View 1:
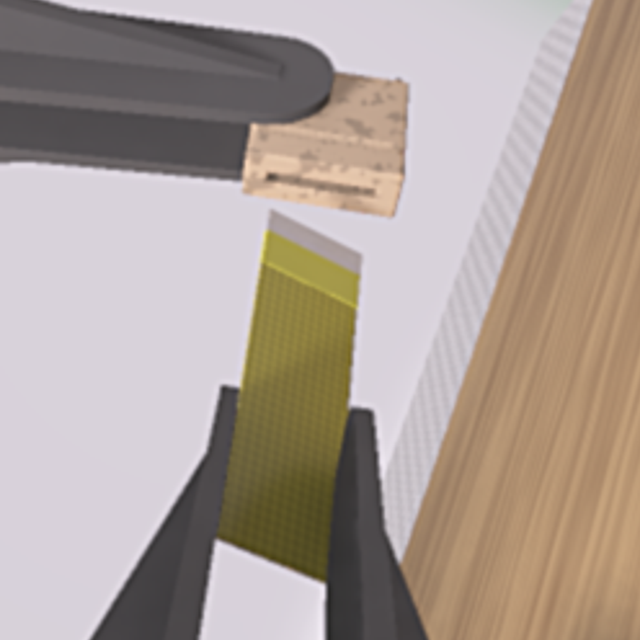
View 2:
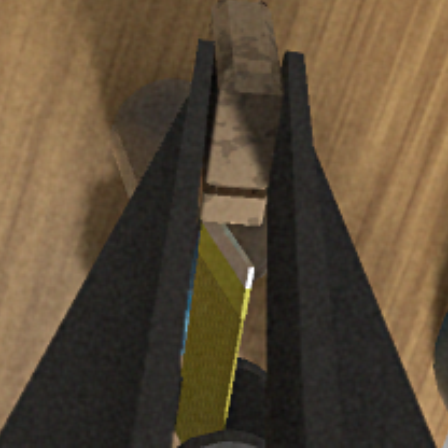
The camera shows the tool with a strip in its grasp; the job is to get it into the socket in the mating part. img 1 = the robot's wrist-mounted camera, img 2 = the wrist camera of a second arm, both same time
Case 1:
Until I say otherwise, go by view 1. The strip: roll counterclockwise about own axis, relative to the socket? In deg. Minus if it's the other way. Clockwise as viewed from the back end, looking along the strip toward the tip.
-24
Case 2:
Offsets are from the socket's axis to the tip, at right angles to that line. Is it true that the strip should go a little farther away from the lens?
Yes
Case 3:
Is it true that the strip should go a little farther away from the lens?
Yes
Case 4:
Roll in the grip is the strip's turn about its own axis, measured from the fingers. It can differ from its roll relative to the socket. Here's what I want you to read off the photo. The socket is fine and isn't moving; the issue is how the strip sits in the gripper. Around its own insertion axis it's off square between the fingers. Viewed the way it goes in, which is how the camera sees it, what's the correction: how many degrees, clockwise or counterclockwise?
24 degrees counterclockwise
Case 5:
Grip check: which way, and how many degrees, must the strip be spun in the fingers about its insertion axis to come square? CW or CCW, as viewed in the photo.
CCW 24°
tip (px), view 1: (315, 233)
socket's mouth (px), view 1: (321, 186)
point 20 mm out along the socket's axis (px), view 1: (309, 287)
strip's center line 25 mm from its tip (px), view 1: (298, 374)
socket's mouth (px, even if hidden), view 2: (226, 172)
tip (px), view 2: (228, 233)
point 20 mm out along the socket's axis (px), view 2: (210, 274)
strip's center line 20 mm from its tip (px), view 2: (213, 329)
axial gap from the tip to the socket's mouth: 11.5 mm
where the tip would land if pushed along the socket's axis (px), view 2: (238, 174)
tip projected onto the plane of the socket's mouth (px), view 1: (322, 177)
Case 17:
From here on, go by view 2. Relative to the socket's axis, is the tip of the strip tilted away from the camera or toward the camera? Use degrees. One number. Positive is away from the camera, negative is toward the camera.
0
